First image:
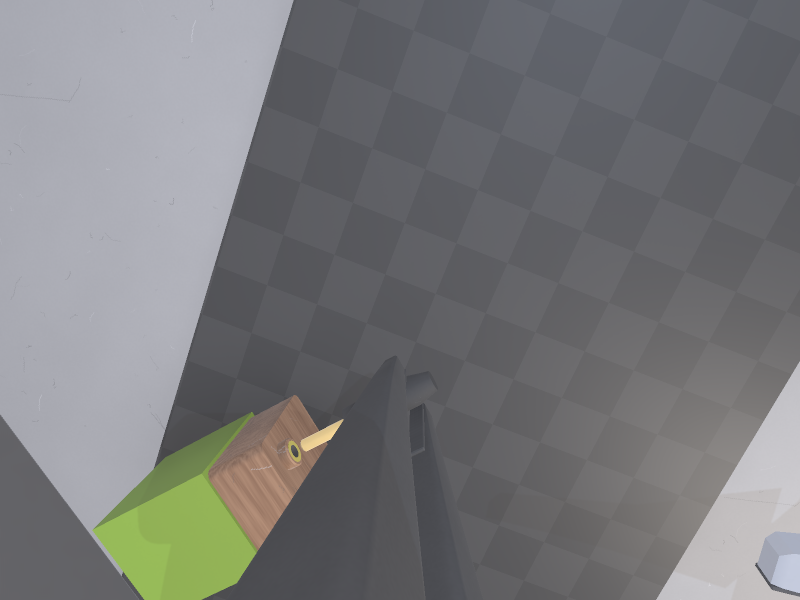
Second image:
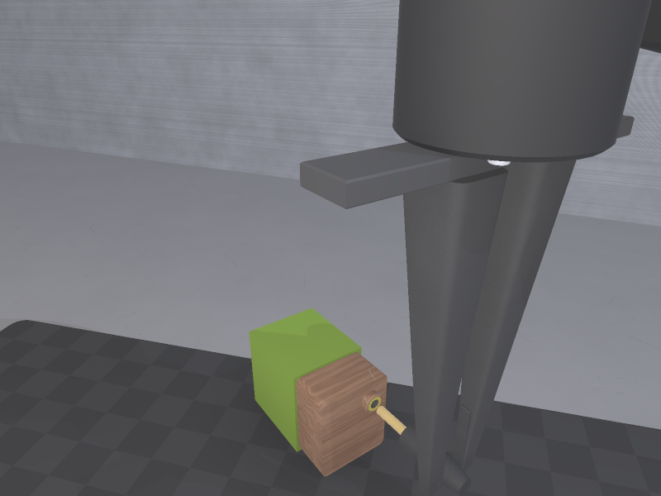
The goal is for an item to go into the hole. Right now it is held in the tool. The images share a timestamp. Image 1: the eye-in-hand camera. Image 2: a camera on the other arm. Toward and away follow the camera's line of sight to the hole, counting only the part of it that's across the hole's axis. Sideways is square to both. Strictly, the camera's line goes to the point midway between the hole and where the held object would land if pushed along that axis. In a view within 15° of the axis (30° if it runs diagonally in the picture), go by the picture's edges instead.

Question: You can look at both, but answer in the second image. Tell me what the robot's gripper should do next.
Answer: It's lined up and straight, so guide it straight in.
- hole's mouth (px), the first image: (294, 451)
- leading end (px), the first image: (302, 446)
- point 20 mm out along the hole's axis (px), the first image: (347, 424)
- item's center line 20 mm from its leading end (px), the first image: (355, 419)
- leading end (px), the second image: (379, 408)
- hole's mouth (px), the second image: (374, 403)
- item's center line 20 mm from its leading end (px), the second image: (411, 438)
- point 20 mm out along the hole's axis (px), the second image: (406, 432)
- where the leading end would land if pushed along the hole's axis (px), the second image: (374, 404)
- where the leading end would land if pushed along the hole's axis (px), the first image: (295, 450)
